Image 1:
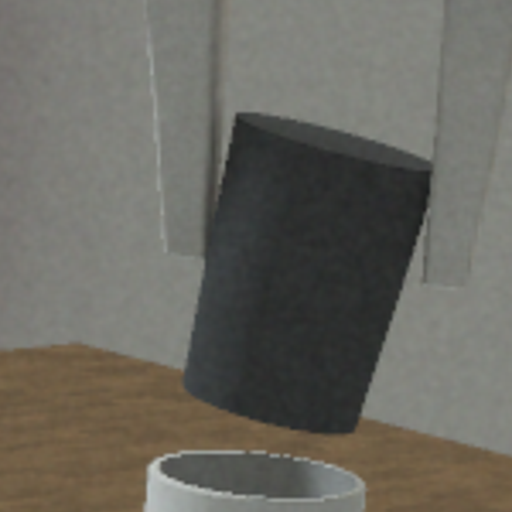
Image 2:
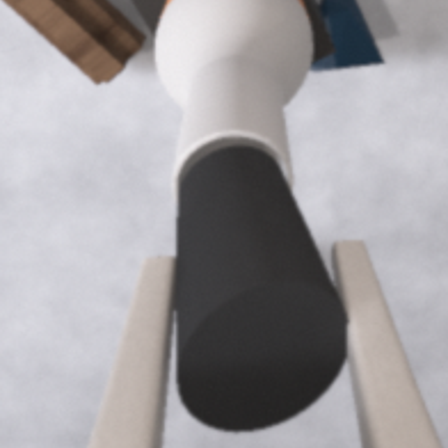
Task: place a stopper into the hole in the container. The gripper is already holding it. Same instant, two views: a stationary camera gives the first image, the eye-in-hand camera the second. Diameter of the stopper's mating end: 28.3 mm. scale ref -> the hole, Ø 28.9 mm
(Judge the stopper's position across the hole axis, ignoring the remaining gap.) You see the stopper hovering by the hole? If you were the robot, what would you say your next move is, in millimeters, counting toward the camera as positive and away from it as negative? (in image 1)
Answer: +5 mm
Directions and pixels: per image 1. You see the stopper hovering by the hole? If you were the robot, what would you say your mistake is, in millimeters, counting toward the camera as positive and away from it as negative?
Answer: -5 mm
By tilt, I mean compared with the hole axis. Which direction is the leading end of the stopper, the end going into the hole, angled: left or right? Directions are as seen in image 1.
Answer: left
